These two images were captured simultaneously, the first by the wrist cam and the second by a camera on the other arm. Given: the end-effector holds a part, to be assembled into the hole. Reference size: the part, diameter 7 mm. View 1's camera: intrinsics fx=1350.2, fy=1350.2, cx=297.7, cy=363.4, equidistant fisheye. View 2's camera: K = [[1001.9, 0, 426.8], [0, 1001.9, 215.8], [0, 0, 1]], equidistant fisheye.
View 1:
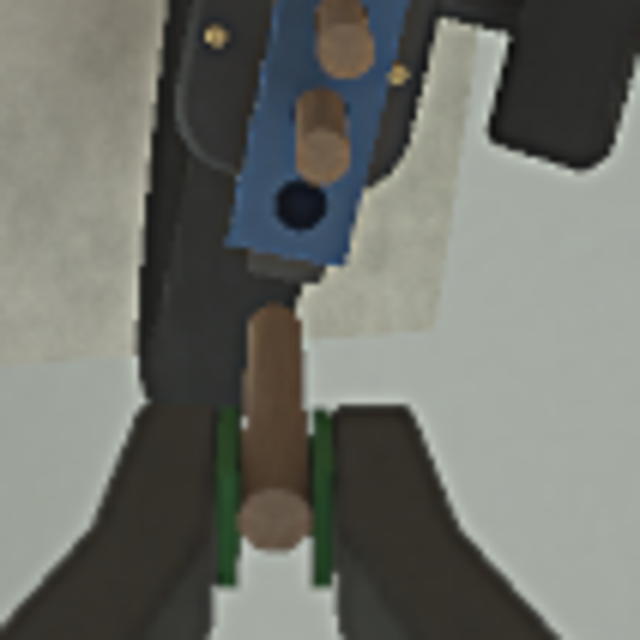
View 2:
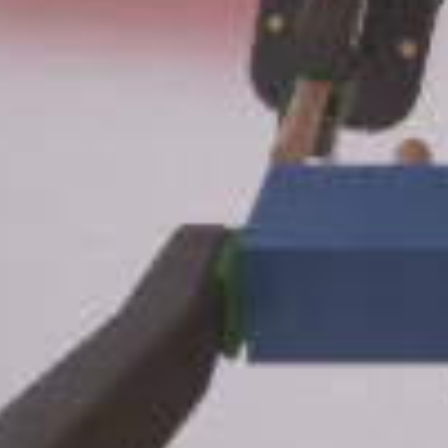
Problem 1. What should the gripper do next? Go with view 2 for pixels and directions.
Move the part 0.85 cm to the right and 0.40 cm nearer to the camera. Then slide it straight in.
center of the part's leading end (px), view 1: [275, 330]
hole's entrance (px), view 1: [300, 205]
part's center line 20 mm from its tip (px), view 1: [275, 393]
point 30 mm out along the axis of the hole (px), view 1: [299, 271]
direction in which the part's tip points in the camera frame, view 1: [-0.02, -0.39, 0.92]
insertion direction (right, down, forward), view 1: [0.01, -0.39, 0.92]
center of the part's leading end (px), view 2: [288, 158]
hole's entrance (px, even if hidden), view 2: [323, 212]
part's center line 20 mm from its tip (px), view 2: [301, 122]
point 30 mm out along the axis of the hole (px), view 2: [339, 147]
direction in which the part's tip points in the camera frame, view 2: [0.00, 0.43, -0.91]
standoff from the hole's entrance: 2.72 cm
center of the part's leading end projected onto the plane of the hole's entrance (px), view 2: [266, 219]
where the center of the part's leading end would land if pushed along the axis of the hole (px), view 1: [279, 263]
